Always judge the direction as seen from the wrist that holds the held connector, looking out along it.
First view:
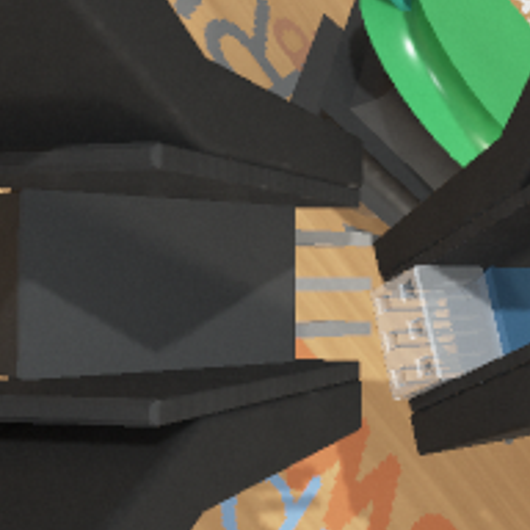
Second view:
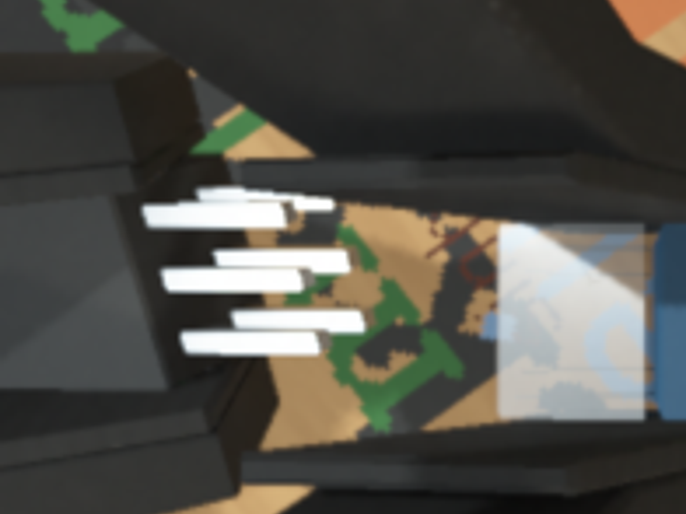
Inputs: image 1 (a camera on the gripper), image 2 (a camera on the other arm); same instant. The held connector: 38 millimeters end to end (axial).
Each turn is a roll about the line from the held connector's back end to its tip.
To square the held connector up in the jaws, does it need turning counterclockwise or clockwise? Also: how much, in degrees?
0°
